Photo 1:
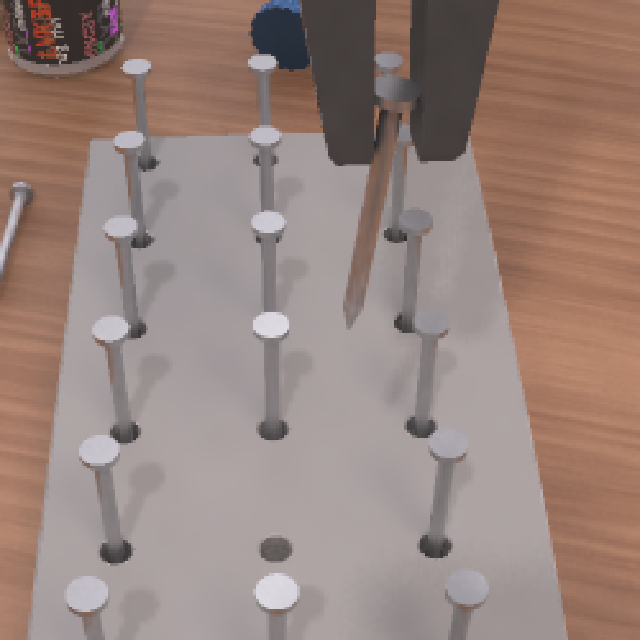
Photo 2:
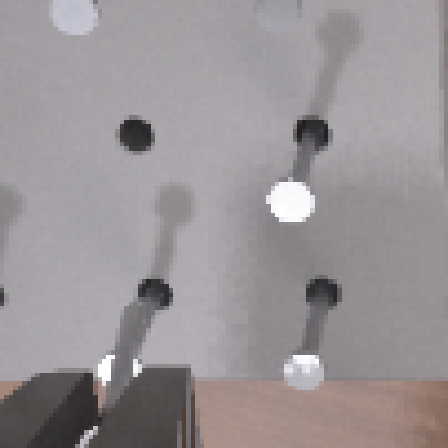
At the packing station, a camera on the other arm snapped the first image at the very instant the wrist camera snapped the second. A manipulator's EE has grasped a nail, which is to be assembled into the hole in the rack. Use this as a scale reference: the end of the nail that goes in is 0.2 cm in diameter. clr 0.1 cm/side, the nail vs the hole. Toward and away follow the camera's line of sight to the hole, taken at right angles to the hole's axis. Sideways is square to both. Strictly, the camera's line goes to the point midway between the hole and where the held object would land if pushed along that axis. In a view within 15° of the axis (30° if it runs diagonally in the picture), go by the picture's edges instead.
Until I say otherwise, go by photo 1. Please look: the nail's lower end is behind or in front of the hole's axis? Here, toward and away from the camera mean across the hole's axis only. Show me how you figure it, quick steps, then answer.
Photo 1: leading end at [348, 329], hole at [275, 548]
Photo 2: leading end at [135, 301], hole at [135, 135]
Let g be the gap along the axis, d the offset away from photo 1's camera, and s the offset to the right in photo 1
s ≈ 7.5 mm
In photo 1 it looks 21.3 mm out along the axis: 0.6 g + 0.8 d - 0.03 s = 21.3
In photo 2 it looks 12.9 mm out along the axis: 0.41 g - 0.79 d - 0.46 s = 12.9
Solving: g = 37.5 mm, d = -1.2 mm
Final answer: In front
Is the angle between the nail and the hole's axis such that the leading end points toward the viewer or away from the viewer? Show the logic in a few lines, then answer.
If it were straight, the nail would be seen about 46° from end-on
It's seen about 49° from end-on
Its tail end leans 49 - 46 = 3° away from the viewer, so its leading end points toward the viewer
Final answer: Toward
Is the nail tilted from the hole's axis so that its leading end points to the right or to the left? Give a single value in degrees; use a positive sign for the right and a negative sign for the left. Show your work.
Leading end at [348, 329]
20 mm back along its center line: [381, 164]
If it were straight, that would be at [353, 167]
The difference has a component of 28.4 px to the right
At about 11.25 px/mm, that's 28.4 / 11.25 = 2.5 mm
Its tail end leans asin(2.5 / 20) = 7° that way, so its leading end points to the left
Final answer: -7
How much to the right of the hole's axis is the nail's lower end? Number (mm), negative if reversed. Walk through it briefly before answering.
Leading end at [348, 329], hole at [275, 548]
Gap along the axis ≈ 37.8 mm
Pushed straight in, it lands at [338, 557]
Its miss has a component of 62.9 px to the right
Scale that way ≈ 8.33 px/mm
Offset = 62.9 / 8.33 = 7.6 mm
Final answer: 7.6
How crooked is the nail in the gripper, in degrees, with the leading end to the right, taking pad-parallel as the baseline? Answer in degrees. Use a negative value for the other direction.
-7
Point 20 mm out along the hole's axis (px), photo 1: [274, 438]
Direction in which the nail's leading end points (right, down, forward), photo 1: [-0.06, 0.70, 0.71]
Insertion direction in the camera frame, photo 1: [0.07, 0.68, 0.73]
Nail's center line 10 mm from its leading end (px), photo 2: [126, 349]
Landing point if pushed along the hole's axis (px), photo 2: [205, 148]
